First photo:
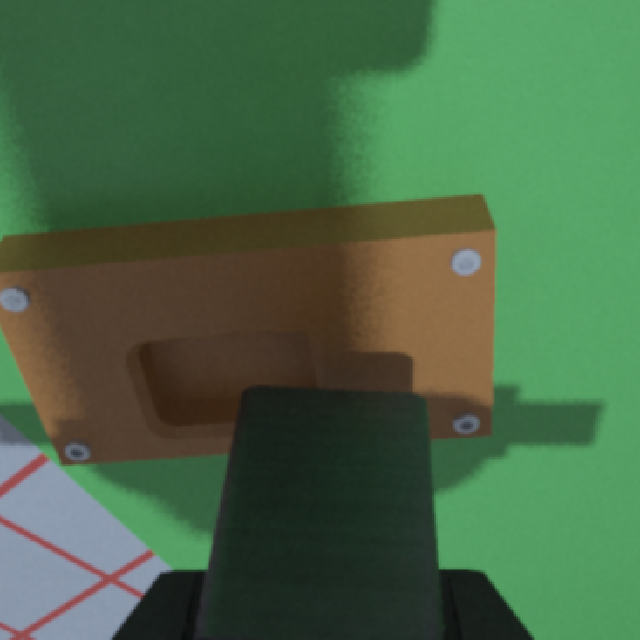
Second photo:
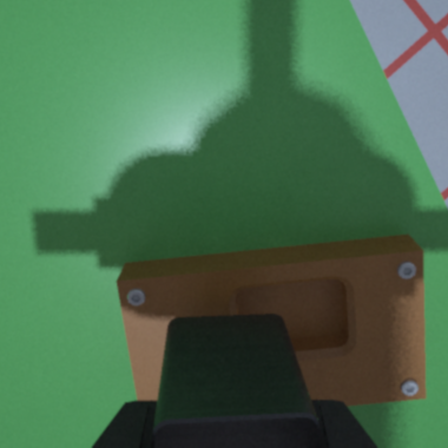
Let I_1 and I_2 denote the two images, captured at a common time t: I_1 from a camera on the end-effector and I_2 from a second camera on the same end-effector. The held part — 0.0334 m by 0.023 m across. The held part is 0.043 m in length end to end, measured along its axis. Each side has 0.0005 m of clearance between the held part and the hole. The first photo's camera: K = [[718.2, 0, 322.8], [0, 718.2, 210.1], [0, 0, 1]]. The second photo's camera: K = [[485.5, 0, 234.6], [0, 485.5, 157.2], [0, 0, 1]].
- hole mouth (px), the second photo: (293, 321)
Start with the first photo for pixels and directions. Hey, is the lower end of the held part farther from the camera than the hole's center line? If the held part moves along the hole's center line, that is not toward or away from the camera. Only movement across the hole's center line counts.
no
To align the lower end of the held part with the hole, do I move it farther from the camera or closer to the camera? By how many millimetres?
3.7 mm farther
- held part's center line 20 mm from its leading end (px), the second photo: (230, 396)
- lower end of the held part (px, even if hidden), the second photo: (226, 351)
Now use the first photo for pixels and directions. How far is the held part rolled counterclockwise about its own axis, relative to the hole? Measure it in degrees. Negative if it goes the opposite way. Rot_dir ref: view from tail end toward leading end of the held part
-5.9
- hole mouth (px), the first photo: (229, 387)
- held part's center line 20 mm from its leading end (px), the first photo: (327, 530)
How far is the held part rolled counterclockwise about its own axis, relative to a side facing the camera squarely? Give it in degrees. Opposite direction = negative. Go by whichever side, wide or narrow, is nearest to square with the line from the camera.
+1.9
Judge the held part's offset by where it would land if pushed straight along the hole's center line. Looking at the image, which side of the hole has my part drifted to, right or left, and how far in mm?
Right, 20.5 mm
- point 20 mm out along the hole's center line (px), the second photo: (302, 363)
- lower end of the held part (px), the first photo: (333, 428)
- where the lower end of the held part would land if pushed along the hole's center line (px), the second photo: (226, 327)
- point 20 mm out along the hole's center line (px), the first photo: (217, 470)
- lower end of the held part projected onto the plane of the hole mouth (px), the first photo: (333, 380)
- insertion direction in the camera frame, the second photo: [-0.01, -0.23, 0.97]
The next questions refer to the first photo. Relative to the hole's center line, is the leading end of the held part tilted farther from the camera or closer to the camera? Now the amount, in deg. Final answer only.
4.4° closer
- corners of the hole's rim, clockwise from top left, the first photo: (131, 349), (308, 335), (321, 423), (159, 434)
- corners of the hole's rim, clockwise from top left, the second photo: (234, 292), (347, 280), (351, 350), (242, 360)
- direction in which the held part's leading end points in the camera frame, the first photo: [0.06, -0.58, 0.81]
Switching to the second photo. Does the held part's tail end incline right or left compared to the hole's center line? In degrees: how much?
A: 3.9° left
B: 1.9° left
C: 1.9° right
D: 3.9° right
D
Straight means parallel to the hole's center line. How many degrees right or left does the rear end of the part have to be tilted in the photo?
3.9° left.
